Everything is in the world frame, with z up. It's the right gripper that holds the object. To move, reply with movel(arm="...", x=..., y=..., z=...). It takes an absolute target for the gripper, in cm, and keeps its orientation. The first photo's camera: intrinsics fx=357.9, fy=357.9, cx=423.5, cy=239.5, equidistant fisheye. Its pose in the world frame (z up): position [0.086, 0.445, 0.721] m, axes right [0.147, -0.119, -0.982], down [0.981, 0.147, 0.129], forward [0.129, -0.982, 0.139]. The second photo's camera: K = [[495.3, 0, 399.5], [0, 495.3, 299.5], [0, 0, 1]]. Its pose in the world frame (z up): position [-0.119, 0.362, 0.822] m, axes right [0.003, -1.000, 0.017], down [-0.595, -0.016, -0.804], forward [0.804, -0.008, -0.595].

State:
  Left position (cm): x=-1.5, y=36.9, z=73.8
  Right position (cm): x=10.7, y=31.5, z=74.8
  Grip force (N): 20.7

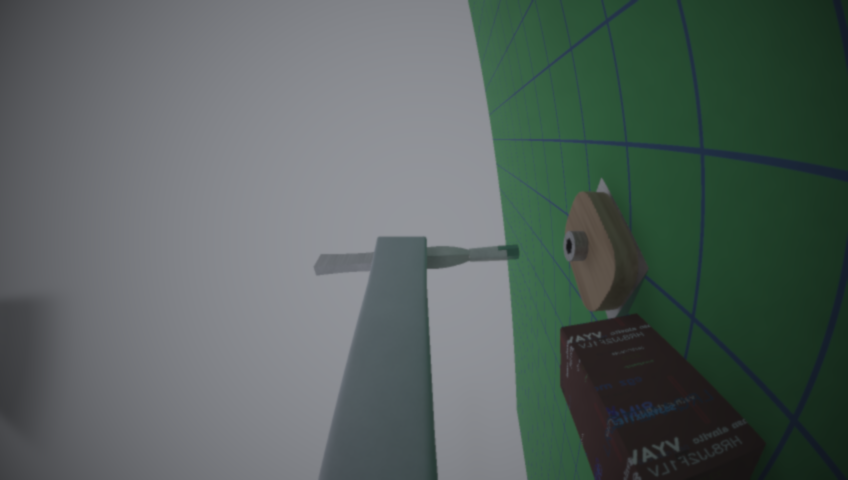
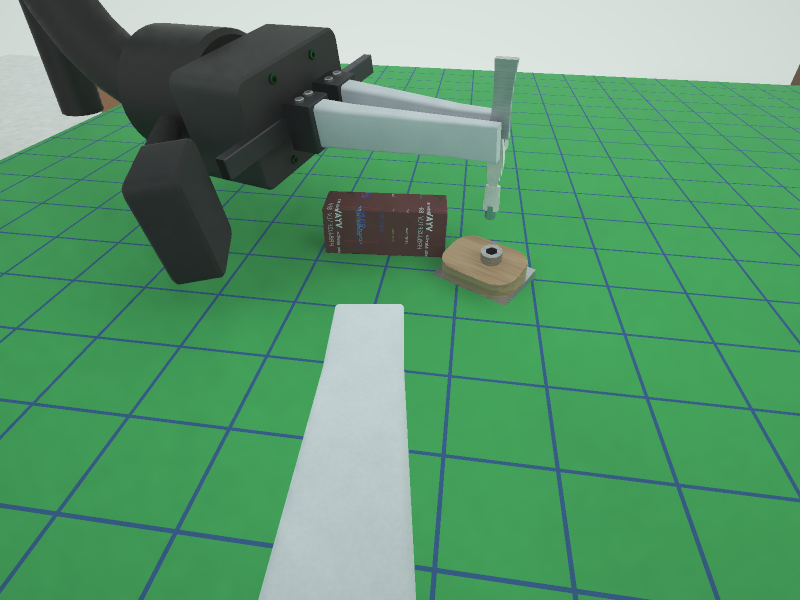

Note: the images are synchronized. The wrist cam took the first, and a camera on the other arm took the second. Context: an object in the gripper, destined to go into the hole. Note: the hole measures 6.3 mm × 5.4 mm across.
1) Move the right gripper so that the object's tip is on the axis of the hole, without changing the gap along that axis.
movel(arm="right", x=10.5, y=31.4, z=74.8)

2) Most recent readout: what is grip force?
20.7 N
